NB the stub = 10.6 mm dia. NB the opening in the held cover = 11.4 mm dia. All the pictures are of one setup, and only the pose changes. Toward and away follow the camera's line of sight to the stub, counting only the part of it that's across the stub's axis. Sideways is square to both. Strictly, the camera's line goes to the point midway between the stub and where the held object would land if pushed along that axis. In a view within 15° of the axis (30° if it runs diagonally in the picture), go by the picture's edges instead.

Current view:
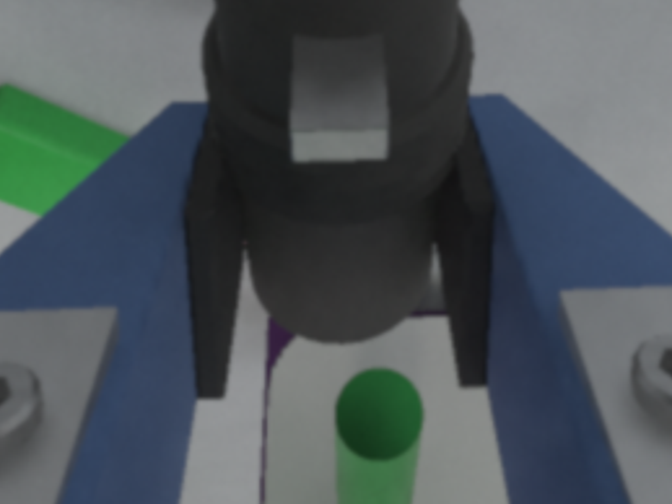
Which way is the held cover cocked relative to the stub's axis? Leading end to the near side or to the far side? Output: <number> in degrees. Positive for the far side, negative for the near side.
-2
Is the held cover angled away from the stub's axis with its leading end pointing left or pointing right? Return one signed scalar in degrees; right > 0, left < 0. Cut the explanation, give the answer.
0
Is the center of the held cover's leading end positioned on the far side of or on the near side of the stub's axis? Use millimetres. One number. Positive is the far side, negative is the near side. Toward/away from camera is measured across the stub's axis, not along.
+5
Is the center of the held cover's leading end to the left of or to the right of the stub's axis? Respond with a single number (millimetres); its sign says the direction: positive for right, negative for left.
-4
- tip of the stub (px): (379,412)
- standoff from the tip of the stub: 28 mm

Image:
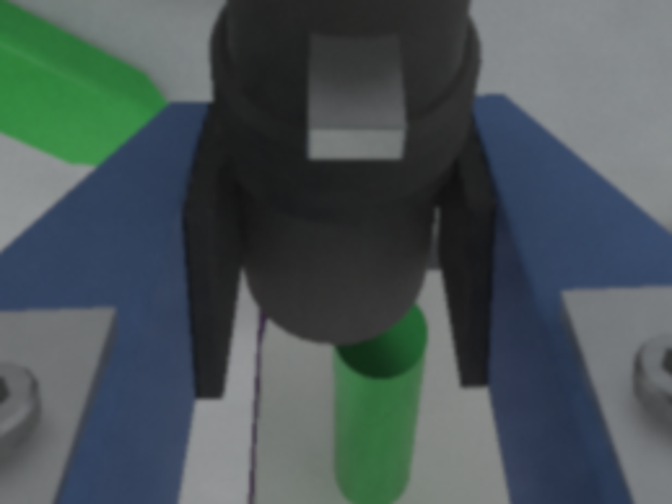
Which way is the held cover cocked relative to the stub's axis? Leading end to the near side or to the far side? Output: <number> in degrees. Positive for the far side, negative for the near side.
0
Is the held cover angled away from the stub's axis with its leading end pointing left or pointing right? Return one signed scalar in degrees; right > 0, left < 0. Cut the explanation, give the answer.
-2
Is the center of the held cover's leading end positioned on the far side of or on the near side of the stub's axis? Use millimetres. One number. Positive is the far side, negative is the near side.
+1
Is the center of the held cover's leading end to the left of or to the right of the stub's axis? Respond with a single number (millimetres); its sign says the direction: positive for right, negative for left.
-5
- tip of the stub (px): (380,331)
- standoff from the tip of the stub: 14 mm

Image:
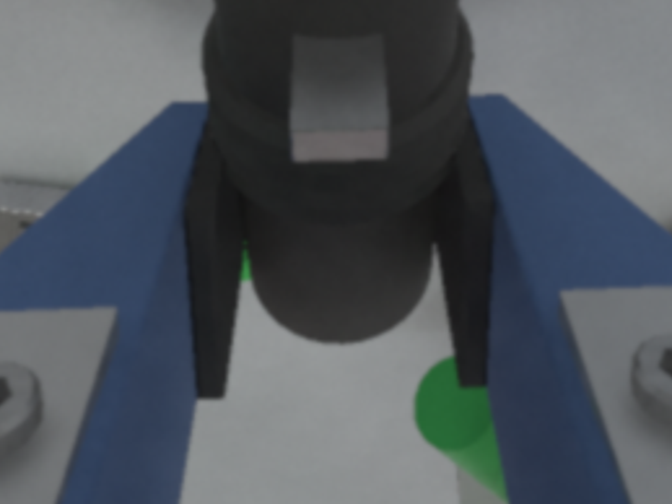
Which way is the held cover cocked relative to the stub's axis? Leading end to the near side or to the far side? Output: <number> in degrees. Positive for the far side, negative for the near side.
+18
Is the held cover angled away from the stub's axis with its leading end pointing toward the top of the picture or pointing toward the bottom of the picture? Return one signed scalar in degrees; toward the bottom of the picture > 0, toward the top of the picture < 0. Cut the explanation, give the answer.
+21
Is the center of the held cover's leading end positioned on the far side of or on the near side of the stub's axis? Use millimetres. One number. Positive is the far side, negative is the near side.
+3
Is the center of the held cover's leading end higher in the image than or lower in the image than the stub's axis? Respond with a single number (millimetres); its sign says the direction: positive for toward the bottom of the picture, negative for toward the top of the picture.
-3
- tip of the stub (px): (454,401)
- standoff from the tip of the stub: 28 mm

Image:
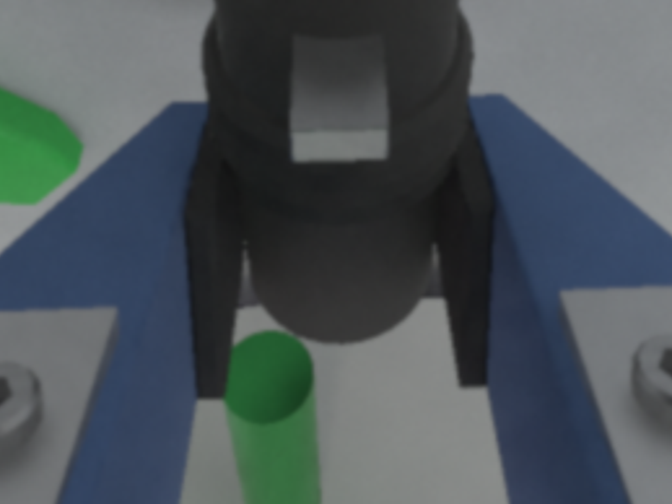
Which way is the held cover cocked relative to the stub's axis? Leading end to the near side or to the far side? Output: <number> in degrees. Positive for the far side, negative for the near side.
0
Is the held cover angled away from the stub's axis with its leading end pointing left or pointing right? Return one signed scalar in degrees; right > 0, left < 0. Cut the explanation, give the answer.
0
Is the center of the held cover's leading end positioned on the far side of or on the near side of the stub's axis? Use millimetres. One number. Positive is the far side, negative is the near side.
+2
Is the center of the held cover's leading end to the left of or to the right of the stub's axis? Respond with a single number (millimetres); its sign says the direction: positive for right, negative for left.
+9
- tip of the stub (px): (267,375)
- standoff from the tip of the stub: 20 mm

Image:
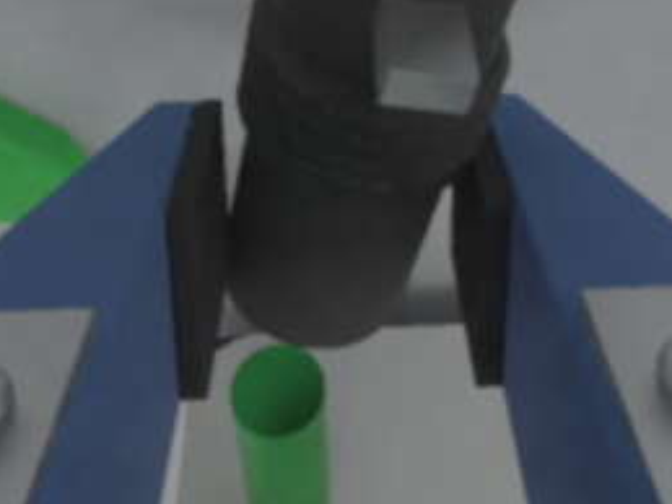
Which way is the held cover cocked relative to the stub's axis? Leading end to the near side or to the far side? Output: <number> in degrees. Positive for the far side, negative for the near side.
-1
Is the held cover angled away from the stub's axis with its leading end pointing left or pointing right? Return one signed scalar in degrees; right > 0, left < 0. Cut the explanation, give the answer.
-12
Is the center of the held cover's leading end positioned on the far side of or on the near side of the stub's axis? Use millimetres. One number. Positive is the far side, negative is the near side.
+2
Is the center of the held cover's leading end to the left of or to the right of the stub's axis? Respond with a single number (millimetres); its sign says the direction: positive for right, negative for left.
+5
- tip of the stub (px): (277,389)
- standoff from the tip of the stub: 20 mm

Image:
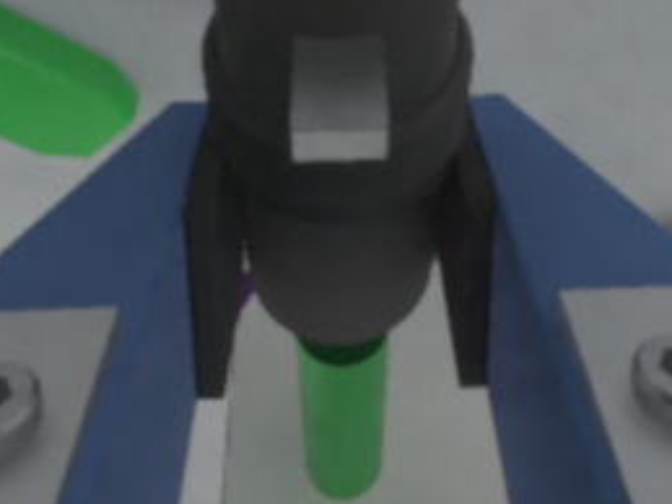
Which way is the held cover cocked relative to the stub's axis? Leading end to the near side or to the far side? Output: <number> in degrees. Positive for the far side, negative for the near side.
0
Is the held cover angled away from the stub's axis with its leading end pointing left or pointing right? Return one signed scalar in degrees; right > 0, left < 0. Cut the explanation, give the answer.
0
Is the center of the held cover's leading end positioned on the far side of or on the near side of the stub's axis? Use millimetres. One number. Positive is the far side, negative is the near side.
0
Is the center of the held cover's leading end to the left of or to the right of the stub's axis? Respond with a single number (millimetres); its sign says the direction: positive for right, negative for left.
0
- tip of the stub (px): (342,319)
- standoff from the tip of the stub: 13 mm

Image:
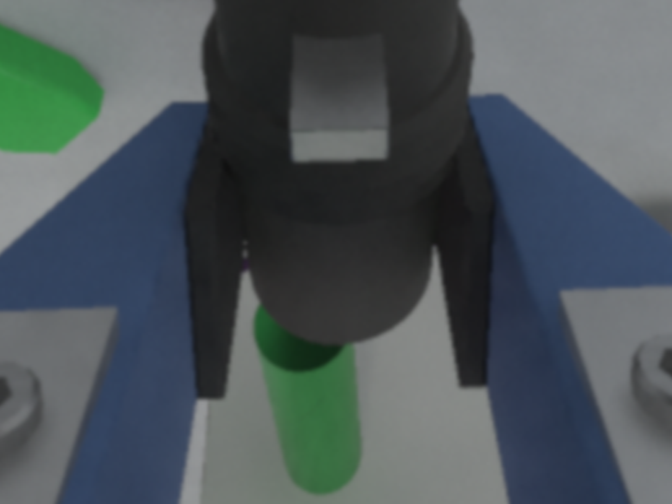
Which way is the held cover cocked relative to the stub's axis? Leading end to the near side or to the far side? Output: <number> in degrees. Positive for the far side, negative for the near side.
-2
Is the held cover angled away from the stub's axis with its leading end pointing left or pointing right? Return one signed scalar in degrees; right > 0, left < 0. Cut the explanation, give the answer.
-2
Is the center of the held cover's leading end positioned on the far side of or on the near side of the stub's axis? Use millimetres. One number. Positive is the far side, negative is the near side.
+1
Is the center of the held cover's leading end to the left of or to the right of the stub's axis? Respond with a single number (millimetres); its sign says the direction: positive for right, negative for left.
+5
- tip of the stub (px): (302,322)
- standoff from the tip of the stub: 10 mm

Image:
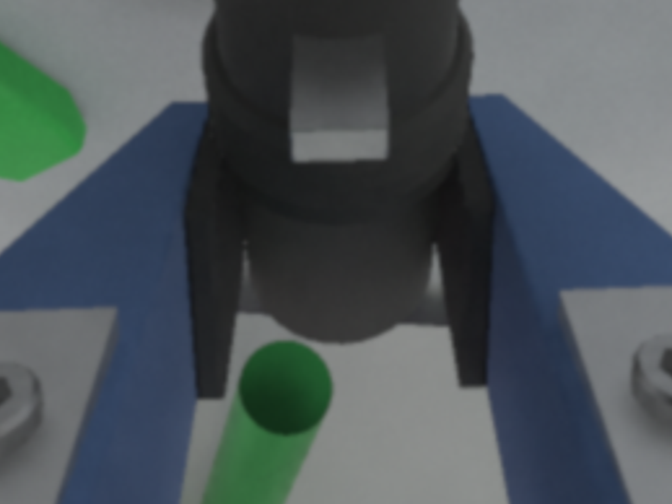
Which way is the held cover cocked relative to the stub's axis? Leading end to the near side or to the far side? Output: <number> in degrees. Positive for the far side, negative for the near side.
+5
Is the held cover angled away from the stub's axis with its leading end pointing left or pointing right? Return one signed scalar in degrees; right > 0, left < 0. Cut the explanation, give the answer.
+11
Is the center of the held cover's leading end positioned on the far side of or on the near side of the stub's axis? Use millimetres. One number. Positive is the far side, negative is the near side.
+4
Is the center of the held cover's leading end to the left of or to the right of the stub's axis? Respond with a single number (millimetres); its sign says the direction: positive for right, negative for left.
0
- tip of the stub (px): (286,386)
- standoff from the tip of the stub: 21 mm
